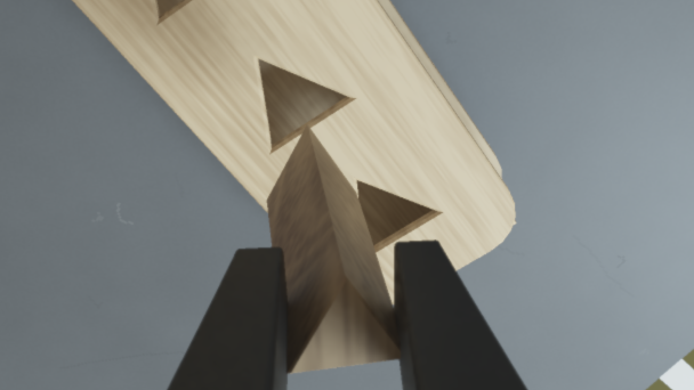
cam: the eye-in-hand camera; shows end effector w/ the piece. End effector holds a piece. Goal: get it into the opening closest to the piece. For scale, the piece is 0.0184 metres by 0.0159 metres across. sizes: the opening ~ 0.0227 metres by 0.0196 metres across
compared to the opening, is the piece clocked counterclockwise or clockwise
clockwise
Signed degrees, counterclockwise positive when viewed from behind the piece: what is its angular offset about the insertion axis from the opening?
-34
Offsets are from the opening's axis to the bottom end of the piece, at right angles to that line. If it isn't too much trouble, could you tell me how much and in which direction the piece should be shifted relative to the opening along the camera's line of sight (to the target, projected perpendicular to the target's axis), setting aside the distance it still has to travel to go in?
2.3 mm toward the camera
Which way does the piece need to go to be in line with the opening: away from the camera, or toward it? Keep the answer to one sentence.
It needs to go toward the camera.
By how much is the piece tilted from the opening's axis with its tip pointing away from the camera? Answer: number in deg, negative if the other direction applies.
4
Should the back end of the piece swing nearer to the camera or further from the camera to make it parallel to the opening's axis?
Further
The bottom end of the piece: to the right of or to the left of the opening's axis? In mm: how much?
Right, 4.0 mm
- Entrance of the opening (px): (293, 103)
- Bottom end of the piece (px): (310, 171)
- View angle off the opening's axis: 25°
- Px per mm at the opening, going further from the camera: 4.0
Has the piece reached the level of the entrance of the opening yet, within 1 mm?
No
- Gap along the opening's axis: 27.5 mm
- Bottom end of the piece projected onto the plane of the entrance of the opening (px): (310, 113)
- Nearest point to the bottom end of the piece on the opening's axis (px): (290, 161)
